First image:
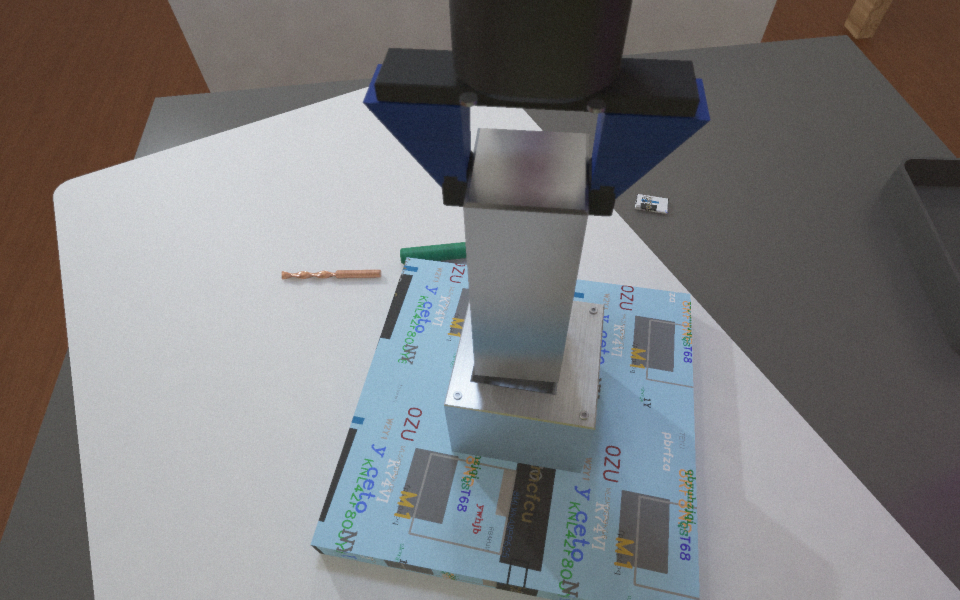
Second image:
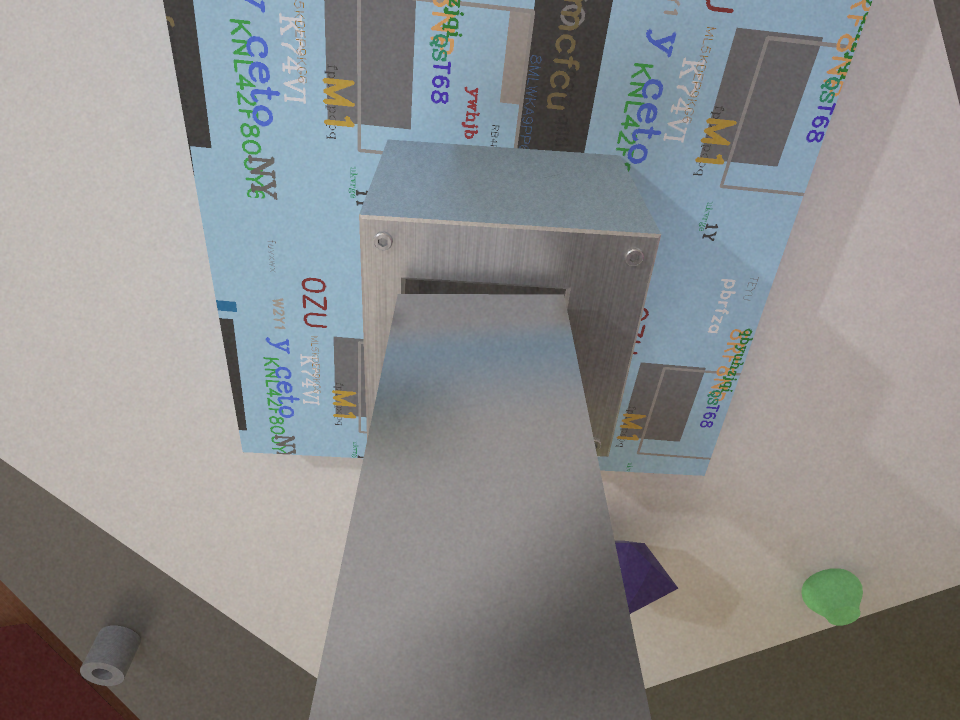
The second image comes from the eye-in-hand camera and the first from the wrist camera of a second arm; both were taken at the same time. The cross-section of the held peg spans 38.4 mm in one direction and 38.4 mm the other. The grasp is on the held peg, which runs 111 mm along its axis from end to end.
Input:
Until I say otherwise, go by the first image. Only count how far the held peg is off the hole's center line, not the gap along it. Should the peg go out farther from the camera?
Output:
No
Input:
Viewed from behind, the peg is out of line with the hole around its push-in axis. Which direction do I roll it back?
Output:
Clockwise
